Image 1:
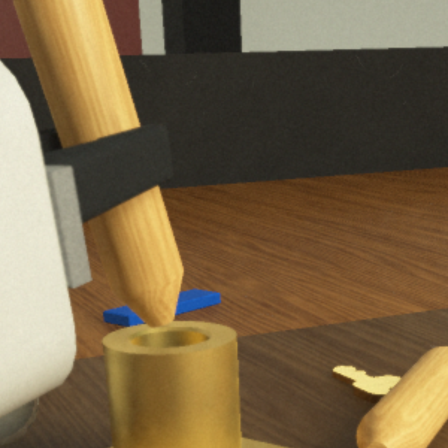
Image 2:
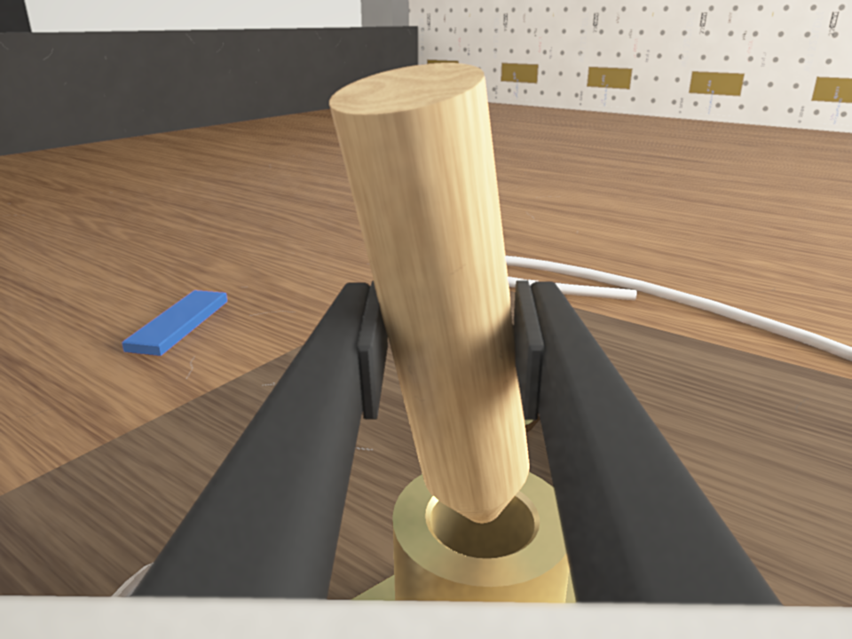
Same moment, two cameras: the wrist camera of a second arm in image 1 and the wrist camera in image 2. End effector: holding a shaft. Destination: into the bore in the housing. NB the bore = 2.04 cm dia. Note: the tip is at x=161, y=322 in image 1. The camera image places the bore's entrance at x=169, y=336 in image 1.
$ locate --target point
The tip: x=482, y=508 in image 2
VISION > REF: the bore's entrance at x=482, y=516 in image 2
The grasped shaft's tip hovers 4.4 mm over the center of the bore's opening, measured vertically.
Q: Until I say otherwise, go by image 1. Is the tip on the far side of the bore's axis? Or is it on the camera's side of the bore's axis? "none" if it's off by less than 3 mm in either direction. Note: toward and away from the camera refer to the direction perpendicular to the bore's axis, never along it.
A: none

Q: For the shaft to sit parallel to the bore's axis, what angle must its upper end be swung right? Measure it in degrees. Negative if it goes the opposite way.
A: 13

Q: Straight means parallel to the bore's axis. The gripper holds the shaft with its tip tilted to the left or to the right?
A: The tip is tilted to the right.

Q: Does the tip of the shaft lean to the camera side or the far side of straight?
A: It leans to the far side, by 2°.

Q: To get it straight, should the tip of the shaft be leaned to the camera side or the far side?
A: Lean it 2° to the camera side.

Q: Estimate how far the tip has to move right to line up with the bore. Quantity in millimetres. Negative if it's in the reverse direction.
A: 2
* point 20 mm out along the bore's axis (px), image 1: x=164, y=258
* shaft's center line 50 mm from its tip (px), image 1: x=96, y=121
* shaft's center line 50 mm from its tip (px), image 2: x=442, y=285
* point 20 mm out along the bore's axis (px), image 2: x=486, y=430
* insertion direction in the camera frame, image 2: [0.00, 0.91, 0.42]
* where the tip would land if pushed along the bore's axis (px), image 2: x=482, y=526
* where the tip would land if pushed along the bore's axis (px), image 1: x=162, y=339

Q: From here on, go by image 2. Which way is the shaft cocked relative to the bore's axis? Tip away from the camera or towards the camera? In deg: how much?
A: away, 11°
